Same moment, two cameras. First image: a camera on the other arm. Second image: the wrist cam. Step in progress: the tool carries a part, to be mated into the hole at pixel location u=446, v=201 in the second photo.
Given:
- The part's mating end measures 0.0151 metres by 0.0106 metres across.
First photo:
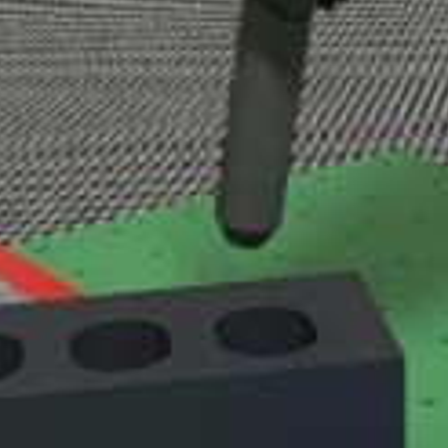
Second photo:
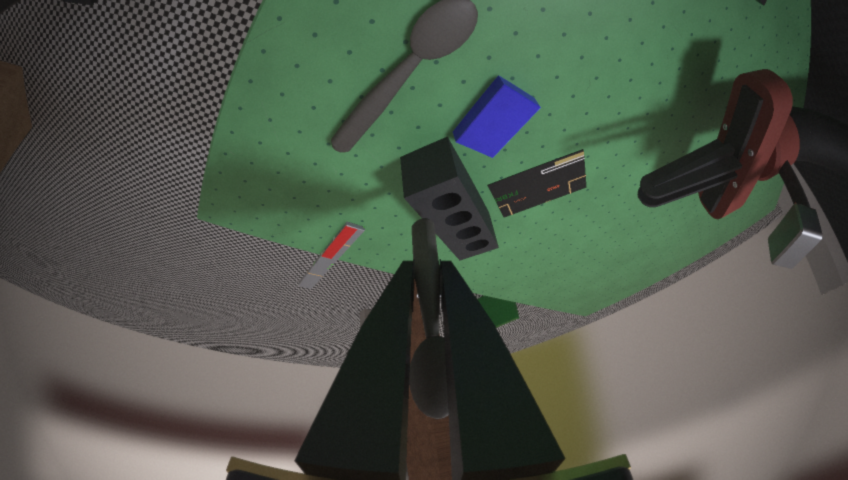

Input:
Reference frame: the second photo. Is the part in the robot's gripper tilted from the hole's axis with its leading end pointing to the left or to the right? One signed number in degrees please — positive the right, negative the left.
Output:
1
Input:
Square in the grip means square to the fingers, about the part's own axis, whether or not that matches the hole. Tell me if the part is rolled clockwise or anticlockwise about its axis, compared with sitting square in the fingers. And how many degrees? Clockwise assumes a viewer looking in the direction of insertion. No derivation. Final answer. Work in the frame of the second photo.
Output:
anticlockwise, 23 degrees
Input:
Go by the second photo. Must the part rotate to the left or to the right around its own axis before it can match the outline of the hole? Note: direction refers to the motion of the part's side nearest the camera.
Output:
left
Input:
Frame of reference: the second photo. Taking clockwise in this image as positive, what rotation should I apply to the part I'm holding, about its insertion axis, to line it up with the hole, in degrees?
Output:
-4°
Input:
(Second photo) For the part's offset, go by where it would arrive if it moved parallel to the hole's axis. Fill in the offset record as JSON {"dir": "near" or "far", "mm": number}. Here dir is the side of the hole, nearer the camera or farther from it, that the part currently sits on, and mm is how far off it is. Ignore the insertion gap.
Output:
{"dir": "far", "mm": 6.5}
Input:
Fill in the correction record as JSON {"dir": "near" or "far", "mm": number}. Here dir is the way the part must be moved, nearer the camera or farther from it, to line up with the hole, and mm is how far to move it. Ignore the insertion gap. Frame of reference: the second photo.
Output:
{"dir": "near", "mm": 6.5}
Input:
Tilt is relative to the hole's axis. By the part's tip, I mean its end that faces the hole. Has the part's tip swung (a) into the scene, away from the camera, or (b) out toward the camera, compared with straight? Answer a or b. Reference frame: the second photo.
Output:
a
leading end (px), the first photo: (244, 238)
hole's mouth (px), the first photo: (265, 330)
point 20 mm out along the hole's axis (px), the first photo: (259, 205)
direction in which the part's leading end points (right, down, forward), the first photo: [-0.12, 0.85, 0.51]
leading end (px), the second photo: (422, 222)
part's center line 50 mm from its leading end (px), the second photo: (428, 285)
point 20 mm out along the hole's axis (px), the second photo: (451, 226)
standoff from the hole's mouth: 8.4 mm
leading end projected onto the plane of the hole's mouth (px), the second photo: (421, 212)
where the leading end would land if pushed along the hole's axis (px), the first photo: (246, 286)
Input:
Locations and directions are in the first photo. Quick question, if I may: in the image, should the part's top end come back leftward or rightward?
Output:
It should come back 10° leftward.
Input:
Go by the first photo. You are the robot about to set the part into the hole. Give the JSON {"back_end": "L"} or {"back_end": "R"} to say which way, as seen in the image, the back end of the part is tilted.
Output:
{"back_end": "R"}
